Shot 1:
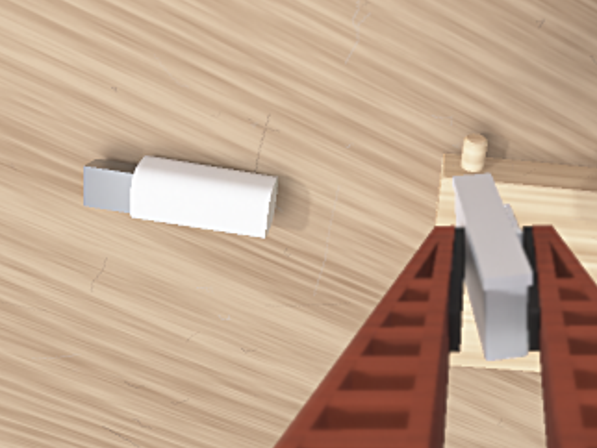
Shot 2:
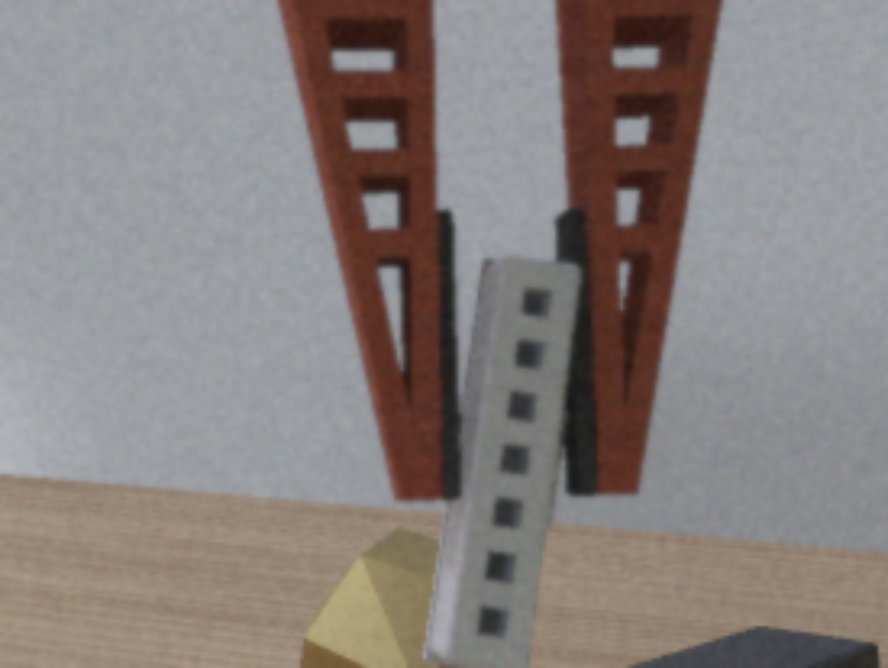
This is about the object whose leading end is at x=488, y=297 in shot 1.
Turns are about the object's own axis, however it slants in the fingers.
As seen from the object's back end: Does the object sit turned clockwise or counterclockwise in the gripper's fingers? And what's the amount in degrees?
Counterclockwise, 10°
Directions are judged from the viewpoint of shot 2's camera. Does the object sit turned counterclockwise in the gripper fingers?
No
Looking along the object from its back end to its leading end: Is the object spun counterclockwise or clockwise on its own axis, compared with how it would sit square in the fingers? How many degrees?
Counterclockwise, 10°
